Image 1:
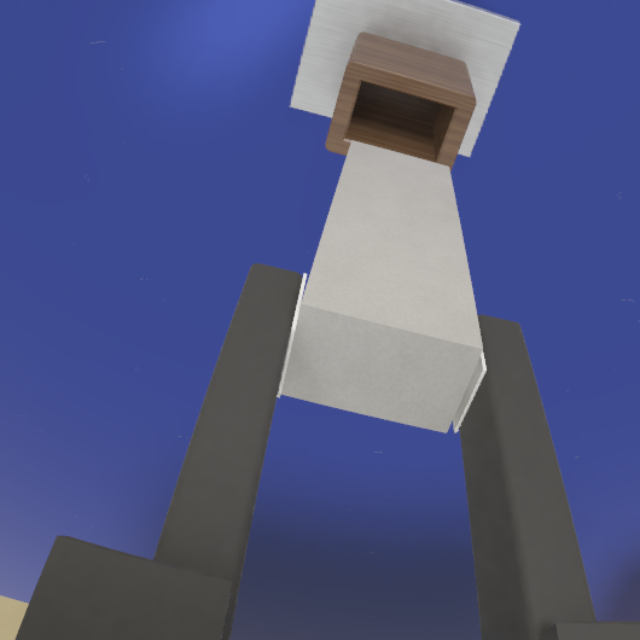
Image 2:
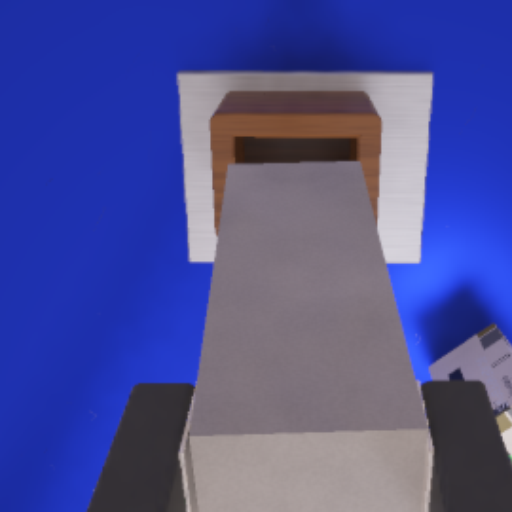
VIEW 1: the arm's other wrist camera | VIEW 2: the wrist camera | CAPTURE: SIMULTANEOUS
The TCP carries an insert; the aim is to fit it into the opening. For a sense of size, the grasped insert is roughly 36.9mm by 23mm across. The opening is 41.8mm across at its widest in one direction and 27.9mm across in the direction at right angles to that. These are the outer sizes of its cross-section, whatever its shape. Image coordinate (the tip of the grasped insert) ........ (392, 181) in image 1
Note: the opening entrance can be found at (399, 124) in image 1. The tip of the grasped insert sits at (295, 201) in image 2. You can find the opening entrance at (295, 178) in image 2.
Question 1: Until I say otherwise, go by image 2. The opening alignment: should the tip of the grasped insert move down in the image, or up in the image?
down
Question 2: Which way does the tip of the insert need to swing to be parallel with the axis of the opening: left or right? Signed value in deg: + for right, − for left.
2
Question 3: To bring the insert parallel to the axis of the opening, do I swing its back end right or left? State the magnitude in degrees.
left, 2 deg
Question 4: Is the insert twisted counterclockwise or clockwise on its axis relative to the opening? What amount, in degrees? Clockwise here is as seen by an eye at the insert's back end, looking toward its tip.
counterclockwise, 1 deg
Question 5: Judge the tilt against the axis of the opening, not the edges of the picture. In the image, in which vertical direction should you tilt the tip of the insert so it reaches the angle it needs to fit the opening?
Down
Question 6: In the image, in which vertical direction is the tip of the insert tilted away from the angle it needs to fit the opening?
Up
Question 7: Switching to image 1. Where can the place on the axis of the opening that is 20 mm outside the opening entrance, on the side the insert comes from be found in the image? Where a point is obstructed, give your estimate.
(398, 142)
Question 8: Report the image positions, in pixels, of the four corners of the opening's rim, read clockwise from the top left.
(361, 81), (455, 109), (435, 164), (344, 139)
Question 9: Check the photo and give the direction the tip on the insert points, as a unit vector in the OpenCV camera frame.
[0.05, -0.46, 0.89]
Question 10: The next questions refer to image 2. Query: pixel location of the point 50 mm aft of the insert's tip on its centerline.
(299, 284)
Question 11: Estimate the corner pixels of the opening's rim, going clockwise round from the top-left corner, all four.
(233, 137), (358, 137), (355, 218), (236, 218)
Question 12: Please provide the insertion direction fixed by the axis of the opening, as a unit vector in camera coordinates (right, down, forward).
[0.00, -0.44, 0.90]
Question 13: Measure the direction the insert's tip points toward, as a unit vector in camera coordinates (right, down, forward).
[-0.03, -0.56, 0.83]
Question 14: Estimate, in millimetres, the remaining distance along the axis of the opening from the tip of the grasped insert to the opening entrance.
47.4 mm
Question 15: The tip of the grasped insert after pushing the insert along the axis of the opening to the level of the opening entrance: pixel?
(296, 165)
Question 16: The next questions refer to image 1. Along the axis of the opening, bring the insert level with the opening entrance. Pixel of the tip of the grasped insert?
(395, 133)
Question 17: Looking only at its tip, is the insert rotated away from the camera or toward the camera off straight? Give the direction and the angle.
Away from the camera, 8°
